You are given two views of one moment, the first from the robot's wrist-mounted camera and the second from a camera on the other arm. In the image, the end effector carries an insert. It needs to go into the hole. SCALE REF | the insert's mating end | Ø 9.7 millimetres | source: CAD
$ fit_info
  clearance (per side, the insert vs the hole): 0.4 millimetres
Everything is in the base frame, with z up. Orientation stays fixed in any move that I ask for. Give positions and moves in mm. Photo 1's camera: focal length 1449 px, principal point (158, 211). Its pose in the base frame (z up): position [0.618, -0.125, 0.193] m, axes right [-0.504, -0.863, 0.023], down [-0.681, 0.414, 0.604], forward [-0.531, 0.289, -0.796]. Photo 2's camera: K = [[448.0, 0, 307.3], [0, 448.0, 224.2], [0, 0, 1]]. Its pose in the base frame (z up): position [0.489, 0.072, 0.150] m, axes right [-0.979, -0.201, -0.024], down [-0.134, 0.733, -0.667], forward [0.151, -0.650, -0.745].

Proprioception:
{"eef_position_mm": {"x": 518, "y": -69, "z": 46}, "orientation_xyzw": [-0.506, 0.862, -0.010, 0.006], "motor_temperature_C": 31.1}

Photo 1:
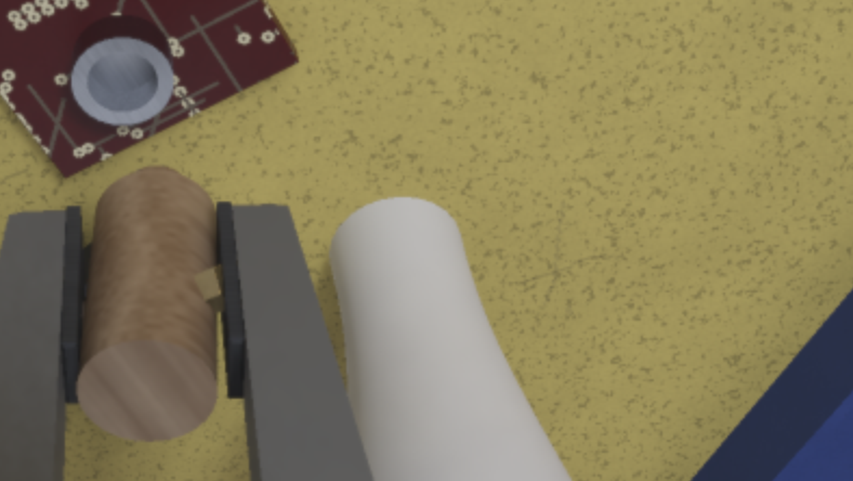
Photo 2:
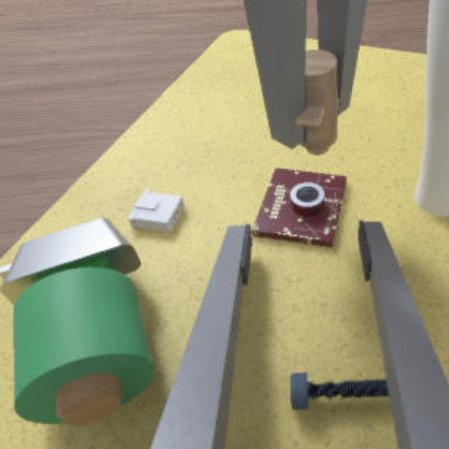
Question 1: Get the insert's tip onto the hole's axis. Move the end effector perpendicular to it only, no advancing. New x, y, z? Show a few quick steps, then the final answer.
Now at {"x": 518, "y": -69, "z": 46}
Move by {"x": 4, "y": 3, "z": 0}
x: 518 + 4 = 522
y: -69 + 3 = -66
z: 46 + 0 = 46
=> {"x": 522, "y": -66, "z": 46}
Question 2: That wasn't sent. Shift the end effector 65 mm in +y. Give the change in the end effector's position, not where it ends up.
{"x": 0, "y": 65, "z": 0}
